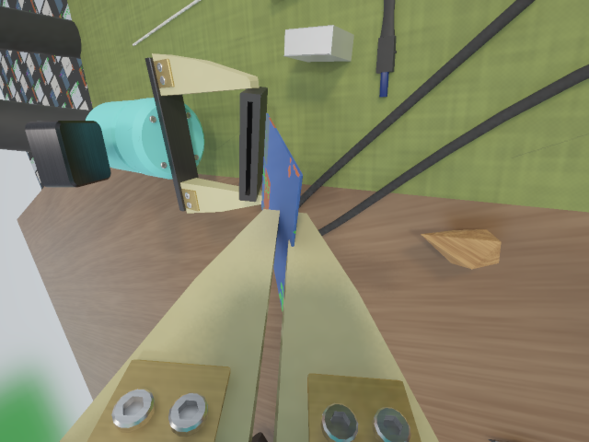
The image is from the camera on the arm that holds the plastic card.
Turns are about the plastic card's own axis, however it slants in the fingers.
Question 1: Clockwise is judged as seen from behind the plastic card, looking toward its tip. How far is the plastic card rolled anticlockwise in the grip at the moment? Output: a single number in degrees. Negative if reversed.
0
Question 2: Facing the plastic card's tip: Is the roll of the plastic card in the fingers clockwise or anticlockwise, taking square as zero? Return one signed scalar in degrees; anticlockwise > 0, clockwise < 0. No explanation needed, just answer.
0
